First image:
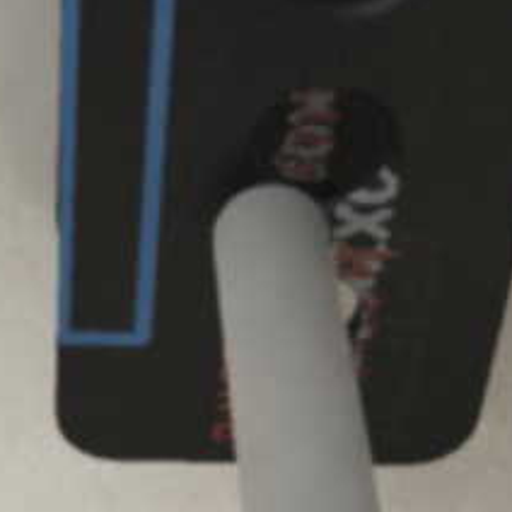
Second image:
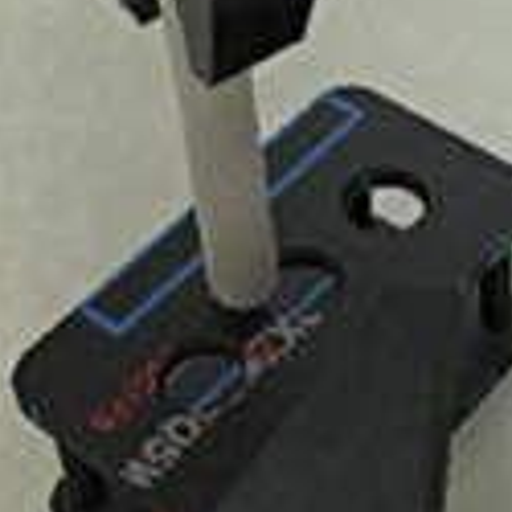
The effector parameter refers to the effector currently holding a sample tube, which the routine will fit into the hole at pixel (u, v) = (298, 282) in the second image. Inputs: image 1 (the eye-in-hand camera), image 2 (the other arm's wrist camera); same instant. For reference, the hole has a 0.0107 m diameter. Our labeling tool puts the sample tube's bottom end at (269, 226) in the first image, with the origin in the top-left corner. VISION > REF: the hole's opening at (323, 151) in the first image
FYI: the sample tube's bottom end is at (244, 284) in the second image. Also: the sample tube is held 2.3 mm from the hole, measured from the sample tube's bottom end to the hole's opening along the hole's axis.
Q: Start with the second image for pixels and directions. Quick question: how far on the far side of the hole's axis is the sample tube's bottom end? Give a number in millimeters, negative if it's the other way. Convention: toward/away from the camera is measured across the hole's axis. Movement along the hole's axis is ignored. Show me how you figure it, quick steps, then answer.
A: The second image: tip at (244, 284), hole at (298, 282)
The first image: tip at (269, 226), hole at (323, 151)
Let g be the gap along the axis, d the offset away from the second image's camera, and s the offset to the right in the second image
s ≈ -6.7 mm
In the second image it looks 0.7 mm out along the axis: 0.64 g + 0.77 d + 0.02 s = 0.7
In the first image it looks 4.8 mm out along the axis: 0.59 g - 0.69 d - 0.43 s = 4.8
Solving: g = 2.3 mm, d = -0.8 mm
Final answer: -0.8
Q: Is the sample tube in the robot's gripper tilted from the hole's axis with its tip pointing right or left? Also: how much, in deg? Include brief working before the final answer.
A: Tip at (244, 284)
30 mm back along its center line: (219, 118)
If it were straight, that would be at (219, 118)
The difference has a component of 0.0 px right
At about 8.78 px/mm, that's 0.0 / 8.78 = 0.0 mm
Its rear end leans asin(0.0 / 30) = 0° that way
Final answer: 0°
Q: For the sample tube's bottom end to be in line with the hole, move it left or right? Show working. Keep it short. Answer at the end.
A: Tip at (244, 284), hole at (298, 282)
Gap along the axis ≈ 2.3 mm
Pushed straight in, it lands at (246, 295)
Its miss has a component of 52.9 px left
Scale that way ≈ 7.88 px/mm
Offset = 52.9 / 7.88 = 6.7 mm
Final answer: right
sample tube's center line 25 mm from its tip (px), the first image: (302, 454)
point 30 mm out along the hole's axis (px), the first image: (377, 423)
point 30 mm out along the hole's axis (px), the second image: (278, 118)
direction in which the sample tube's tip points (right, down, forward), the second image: [0.00, 0.73, 0.68]
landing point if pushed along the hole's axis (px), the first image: (266, 208)
